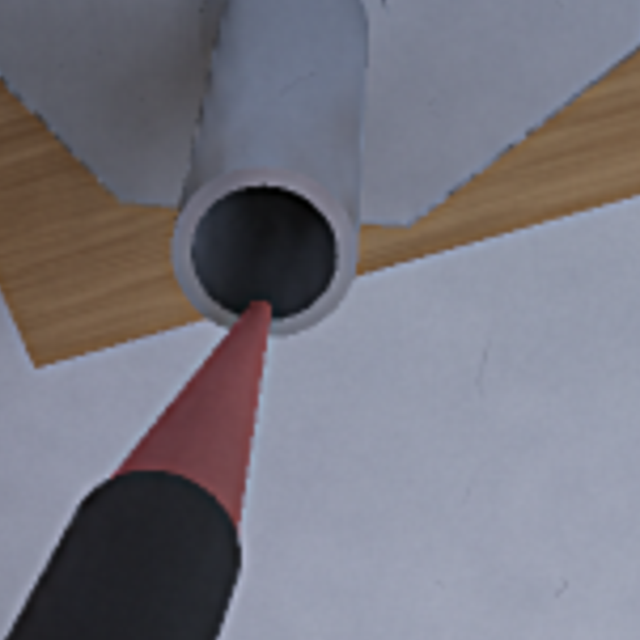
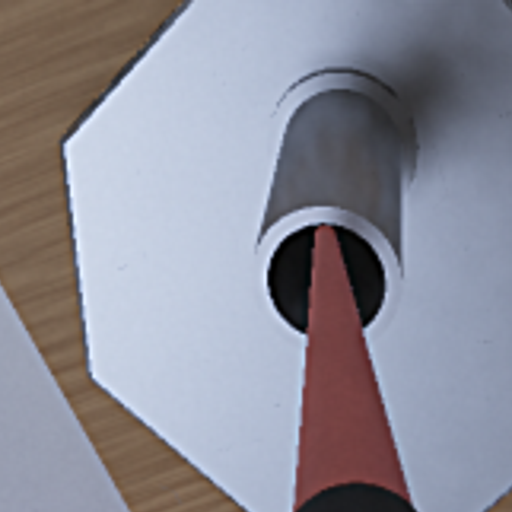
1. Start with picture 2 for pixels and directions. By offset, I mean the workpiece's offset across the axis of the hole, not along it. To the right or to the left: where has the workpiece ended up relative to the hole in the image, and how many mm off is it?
To the left, 0.8 mm
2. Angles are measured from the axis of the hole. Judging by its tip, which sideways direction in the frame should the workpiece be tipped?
Right
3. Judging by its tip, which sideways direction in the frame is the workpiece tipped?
Left
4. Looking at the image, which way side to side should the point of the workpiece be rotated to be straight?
Right
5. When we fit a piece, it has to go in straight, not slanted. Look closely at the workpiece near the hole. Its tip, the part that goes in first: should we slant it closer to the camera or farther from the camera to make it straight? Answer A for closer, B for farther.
B
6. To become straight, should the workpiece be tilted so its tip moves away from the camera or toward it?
It should be tilted so its tip moves away from the camera.
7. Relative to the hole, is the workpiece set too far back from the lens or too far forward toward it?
Too far forward toward the lens, 5.2 mm.
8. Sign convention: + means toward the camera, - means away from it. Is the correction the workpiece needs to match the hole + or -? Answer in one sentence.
The correction is -.
